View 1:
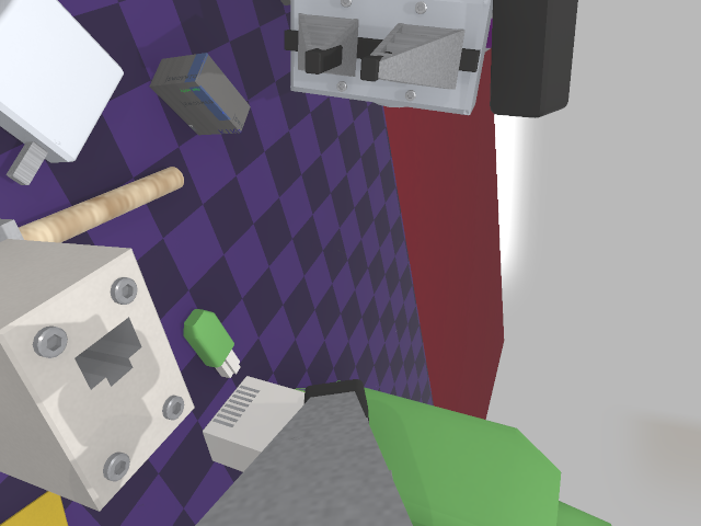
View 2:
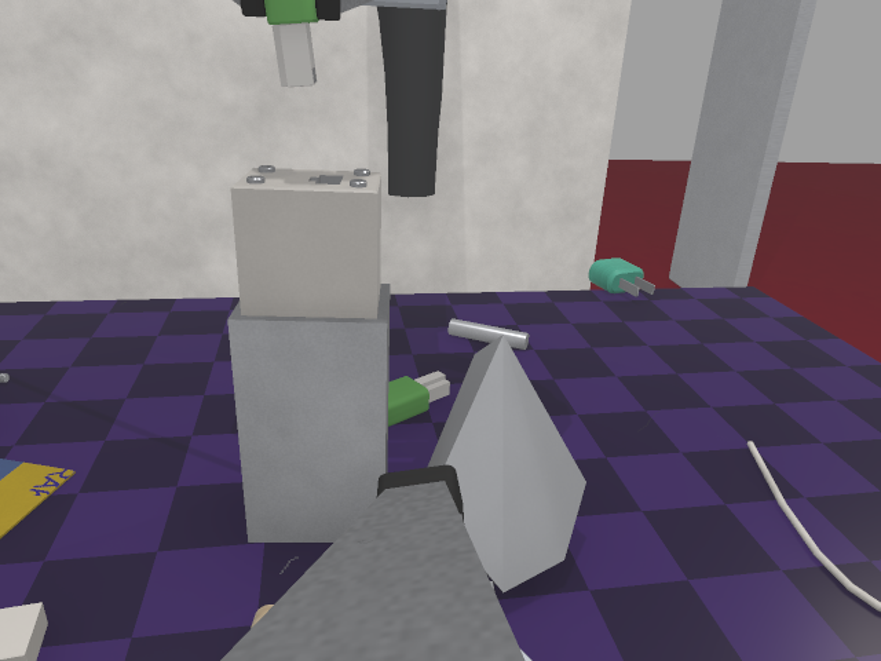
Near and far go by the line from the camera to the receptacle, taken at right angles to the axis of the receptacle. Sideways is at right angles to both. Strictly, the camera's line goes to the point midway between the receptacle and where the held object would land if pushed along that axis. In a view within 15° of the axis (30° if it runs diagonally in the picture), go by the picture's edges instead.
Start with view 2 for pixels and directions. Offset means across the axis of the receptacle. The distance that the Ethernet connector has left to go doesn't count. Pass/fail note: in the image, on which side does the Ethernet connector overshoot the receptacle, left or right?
Left
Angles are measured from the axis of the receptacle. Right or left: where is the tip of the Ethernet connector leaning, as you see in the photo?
right
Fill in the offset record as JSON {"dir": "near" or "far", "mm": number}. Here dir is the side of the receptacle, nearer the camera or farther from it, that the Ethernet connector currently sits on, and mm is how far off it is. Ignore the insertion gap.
{"dir": "far", "mm": 2.7}
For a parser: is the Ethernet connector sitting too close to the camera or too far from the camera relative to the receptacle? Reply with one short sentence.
It is too far from the camera.
